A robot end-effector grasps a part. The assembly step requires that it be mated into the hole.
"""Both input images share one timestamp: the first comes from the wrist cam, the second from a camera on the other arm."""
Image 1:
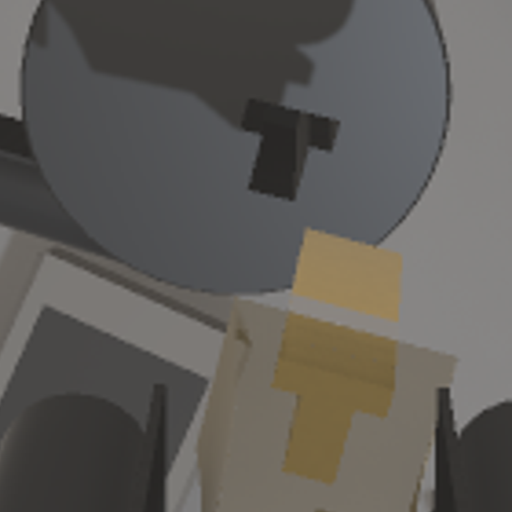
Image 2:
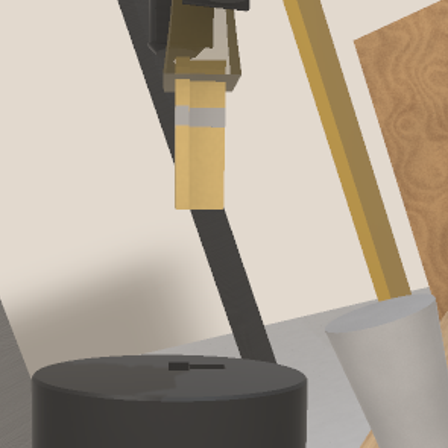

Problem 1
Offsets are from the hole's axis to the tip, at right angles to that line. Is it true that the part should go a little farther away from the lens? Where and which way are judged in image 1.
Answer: No
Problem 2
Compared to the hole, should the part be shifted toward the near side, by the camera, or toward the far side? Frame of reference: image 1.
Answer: Toward the near side, 1.4 mm.
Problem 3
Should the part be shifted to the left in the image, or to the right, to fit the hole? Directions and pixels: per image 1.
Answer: It should be shifted to the left.
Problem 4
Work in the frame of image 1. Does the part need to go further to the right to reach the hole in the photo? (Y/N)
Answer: N
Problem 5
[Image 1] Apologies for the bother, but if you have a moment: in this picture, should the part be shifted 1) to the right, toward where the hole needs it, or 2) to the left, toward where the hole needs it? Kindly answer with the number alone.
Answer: 2
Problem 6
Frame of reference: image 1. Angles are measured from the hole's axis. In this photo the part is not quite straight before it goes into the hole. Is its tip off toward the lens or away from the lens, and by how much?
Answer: Away from the lens, 2°
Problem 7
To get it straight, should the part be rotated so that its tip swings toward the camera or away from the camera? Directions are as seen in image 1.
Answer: Toward the camera
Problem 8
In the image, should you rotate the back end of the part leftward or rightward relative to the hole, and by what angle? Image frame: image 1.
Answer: Rightward, 4°
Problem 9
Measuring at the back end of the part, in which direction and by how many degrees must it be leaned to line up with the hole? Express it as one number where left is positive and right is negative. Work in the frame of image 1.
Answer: -4°
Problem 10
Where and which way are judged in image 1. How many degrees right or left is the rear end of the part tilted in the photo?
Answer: 4° left.
